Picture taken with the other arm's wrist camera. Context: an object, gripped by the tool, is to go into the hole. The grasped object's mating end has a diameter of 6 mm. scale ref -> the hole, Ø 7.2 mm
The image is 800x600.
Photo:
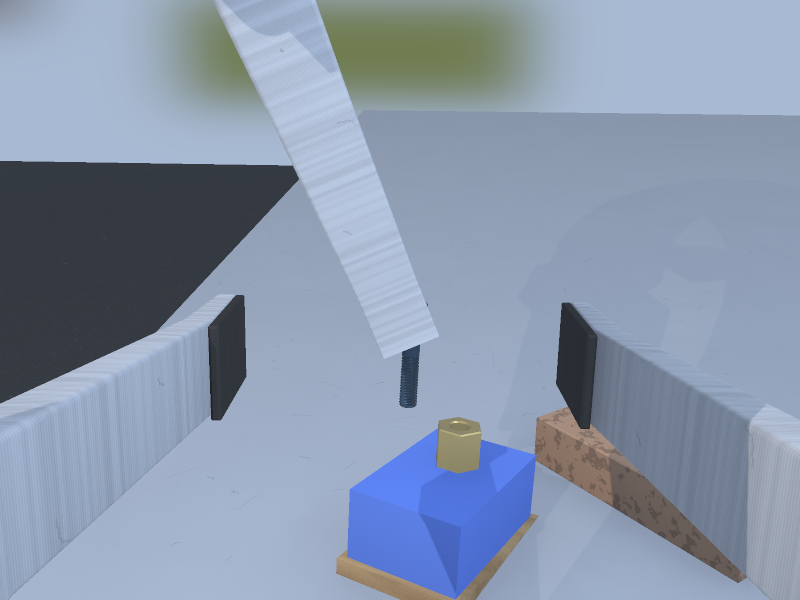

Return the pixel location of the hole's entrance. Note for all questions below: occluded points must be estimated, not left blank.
(459, 425)
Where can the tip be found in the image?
(407, 404)
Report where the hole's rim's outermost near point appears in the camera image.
(459, 430)
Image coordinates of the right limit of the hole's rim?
(470, 426)
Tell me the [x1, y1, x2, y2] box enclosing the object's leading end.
[399, 401, 416, 408]
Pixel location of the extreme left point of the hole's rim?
(449, 425)
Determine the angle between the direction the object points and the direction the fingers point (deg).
25°
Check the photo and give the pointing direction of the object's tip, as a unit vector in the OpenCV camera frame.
[-0.05, 0.97, 0.25]
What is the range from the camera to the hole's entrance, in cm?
27.7 cm
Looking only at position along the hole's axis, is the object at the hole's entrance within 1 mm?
No
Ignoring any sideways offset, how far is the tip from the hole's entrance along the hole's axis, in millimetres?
7.1 mm
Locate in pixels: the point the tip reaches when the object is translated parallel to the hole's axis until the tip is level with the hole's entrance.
(406, 424)
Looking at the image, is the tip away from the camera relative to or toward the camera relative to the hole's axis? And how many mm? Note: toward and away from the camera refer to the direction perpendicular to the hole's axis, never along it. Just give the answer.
Toward, 2.4 mm
